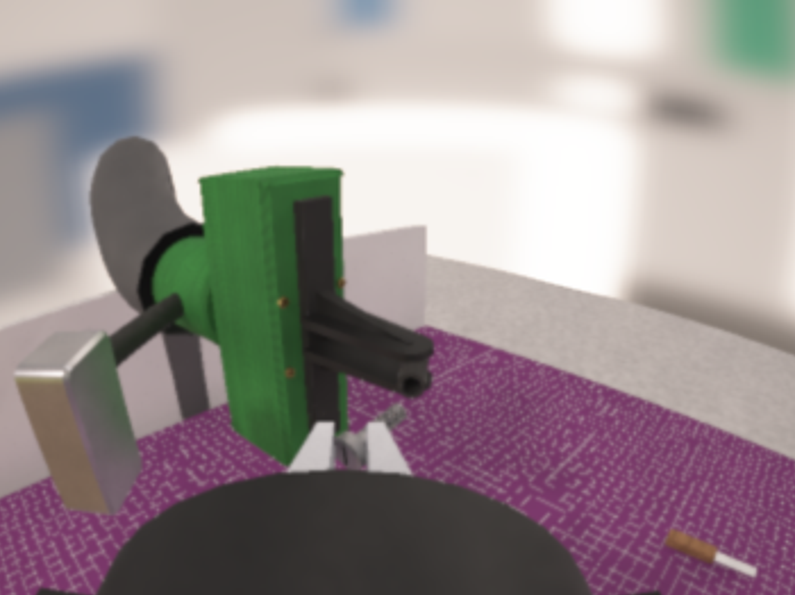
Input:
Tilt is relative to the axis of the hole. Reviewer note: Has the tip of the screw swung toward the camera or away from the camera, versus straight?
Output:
The tip has swung 15° toward the camera.
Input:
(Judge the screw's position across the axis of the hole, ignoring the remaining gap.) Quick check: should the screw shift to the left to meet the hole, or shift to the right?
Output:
It should shift to the right.
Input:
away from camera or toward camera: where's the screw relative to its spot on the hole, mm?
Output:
toward camera, 6.0 mm
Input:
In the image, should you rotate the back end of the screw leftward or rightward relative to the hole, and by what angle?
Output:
Rightward, 31°
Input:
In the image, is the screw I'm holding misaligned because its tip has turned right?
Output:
Yes
